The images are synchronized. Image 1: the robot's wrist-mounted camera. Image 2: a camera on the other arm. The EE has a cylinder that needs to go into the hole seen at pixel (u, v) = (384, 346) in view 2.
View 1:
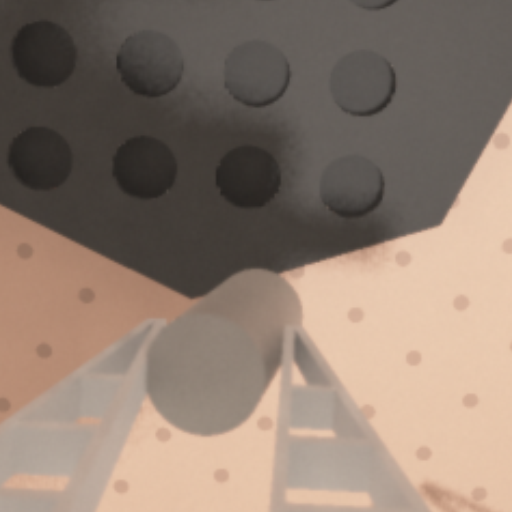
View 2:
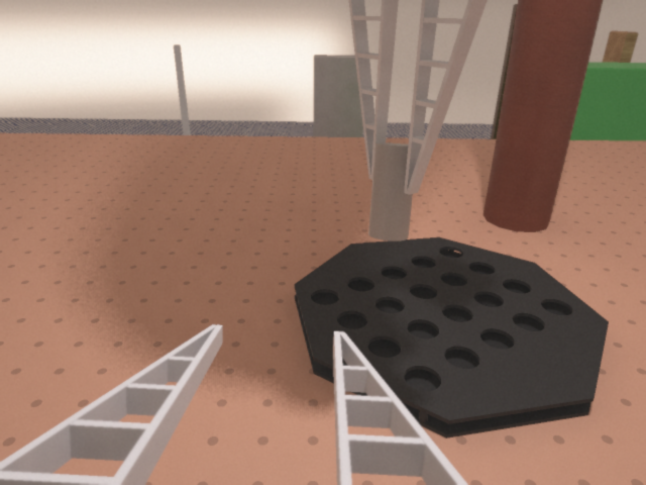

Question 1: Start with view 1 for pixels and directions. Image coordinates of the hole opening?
(248, 177)
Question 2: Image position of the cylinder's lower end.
(257, 314)
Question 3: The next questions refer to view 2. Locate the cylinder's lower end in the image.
(388, 235)
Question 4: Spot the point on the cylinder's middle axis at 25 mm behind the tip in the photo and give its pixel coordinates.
(392, 191)
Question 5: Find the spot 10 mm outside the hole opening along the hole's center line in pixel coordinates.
(385, 334)
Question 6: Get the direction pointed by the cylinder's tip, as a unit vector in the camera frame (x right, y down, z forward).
[-0.05, 0.96, 0.26]
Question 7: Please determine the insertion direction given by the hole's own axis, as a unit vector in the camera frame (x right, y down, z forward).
[-0.02, 0.90, 0.44]
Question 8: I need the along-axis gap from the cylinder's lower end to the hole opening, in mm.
91.7
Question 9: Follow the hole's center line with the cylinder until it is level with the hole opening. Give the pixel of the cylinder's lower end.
(377, 363)
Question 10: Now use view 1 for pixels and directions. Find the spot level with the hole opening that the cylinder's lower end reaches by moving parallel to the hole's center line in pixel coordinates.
(274, 221)
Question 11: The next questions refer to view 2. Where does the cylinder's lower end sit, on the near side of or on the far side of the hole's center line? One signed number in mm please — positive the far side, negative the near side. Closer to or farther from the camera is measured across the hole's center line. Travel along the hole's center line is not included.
-17.7
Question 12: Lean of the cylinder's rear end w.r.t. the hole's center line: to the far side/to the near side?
far side
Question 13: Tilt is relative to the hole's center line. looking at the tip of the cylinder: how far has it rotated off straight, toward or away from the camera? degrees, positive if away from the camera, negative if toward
-11°
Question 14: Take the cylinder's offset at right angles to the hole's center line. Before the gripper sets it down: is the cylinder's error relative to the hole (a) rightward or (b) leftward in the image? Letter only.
b
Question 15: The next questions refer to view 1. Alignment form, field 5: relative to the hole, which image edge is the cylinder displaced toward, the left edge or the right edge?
Right edge
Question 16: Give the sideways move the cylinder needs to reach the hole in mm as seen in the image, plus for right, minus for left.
-9.0 mm
